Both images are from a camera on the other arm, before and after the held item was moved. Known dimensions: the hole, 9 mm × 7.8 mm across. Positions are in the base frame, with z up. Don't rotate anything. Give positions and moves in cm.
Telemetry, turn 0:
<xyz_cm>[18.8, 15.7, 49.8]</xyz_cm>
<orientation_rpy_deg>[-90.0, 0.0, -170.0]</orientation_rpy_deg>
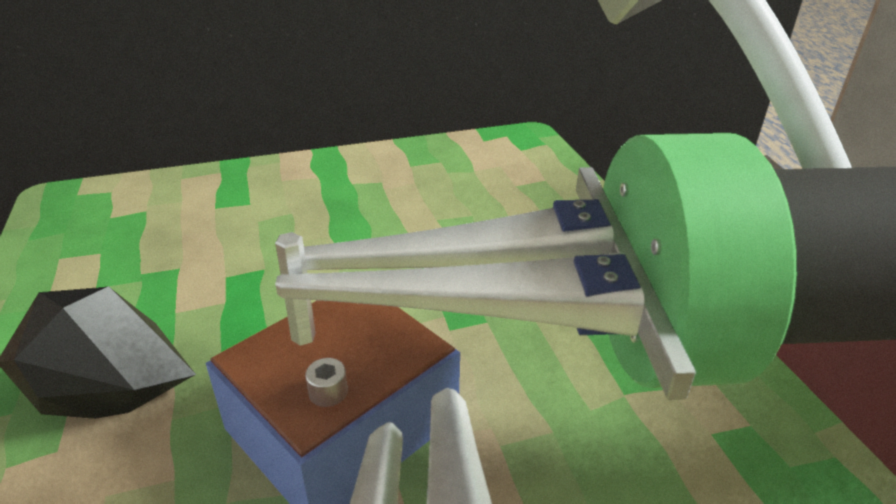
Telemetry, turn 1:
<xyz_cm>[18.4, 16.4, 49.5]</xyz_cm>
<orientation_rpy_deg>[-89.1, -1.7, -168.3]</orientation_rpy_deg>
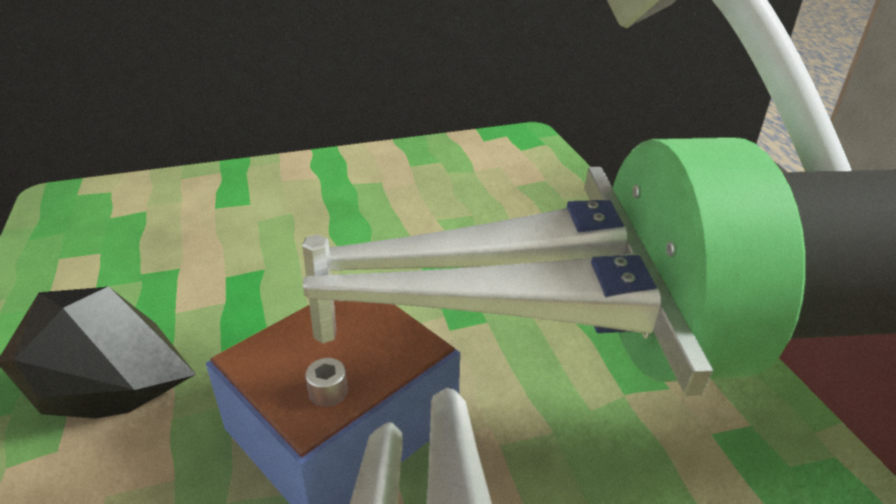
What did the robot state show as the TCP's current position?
[18.4, 16.4, 49.5]
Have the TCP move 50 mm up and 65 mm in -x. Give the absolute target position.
[11.9, 16.4, 54.5]
